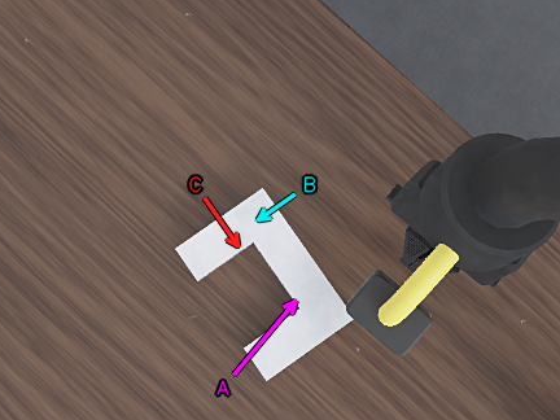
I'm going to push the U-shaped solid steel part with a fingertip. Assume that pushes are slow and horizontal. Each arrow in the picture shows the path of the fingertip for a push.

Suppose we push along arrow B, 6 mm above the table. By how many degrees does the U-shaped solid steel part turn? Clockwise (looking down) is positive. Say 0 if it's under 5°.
-15
